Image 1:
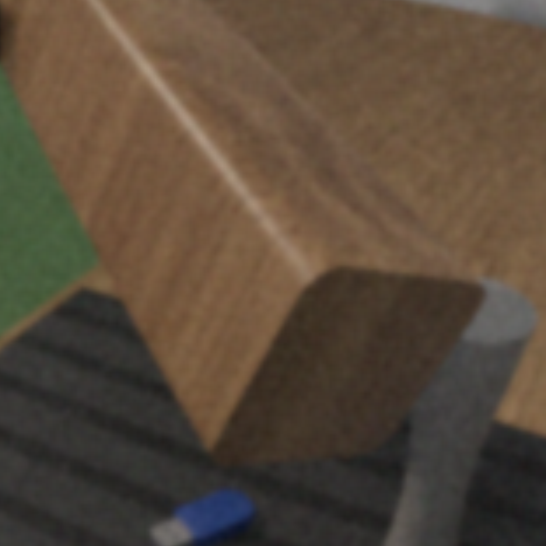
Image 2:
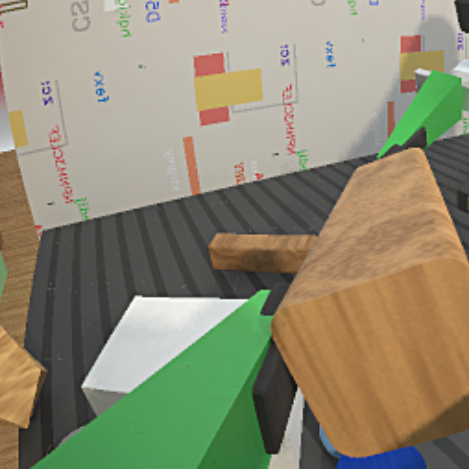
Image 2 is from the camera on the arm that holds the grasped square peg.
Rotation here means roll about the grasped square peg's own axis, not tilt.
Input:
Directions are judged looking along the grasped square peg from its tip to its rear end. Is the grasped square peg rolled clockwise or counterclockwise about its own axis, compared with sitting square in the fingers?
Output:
clockwise
